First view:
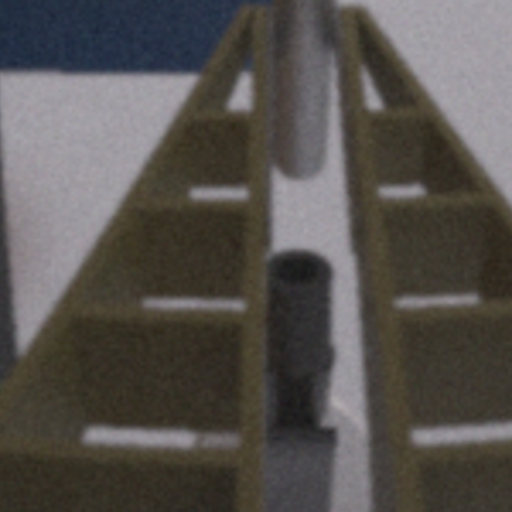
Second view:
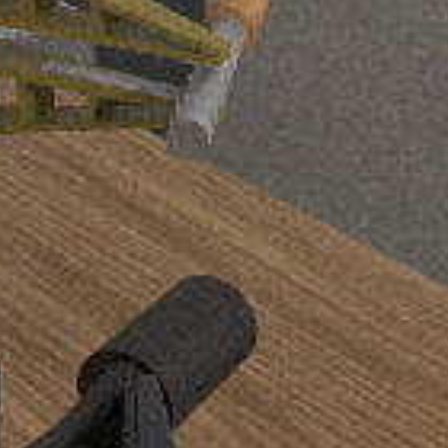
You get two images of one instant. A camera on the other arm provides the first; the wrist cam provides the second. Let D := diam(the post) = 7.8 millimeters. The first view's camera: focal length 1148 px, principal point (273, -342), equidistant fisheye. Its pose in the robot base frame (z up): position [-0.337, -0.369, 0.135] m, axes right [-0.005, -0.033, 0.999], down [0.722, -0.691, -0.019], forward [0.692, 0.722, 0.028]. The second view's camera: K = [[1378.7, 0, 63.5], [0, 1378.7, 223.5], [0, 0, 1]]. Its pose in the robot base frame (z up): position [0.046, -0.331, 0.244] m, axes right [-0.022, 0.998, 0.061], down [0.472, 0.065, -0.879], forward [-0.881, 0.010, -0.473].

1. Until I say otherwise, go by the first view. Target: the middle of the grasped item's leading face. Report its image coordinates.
(297, 270)
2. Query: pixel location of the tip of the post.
(300, 159)
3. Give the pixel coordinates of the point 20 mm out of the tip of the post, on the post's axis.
(297, 226)
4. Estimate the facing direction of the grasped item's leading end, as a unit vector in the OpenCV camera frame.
[-0.01, -0.98, -0.21]
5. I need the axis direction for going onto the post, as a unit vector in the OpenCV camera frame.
[0.00, -0.85, -0.53]
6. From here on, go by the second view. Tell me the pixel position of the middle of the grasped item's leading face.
(212, 320)
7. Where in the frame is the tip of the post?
(186, 140)
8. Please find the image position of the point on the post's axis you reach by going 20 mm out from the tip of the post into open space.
(168, 188)
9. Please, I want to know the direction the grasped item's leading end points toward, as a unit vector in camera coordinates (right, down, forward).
[0.55, -0.37, 0.75]
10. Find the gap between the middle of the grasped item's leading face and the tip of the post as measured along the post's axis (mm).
60 mm
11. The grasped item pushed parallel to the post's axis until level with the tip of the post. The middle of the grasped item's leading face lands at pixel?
(259, 145)
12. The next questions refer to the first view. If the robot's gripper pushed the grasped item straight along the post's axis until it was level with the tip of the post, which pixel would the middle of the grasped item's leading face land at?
(303, 89)
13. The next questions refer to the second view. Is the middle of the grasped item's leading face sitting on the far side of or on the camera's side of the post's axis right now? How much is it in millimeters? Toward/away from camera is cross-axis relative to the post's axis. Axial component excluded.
camera's side, 3 mm
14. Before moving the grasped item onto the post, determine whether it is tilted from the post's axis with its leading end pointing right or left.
right
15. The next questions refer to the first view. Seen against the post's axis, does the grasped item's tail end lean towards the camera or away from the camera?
towards
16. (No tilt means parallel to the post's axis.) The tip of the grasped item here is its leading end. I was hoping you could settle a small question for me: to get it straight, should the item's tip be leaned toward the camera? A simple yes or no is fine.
Yes
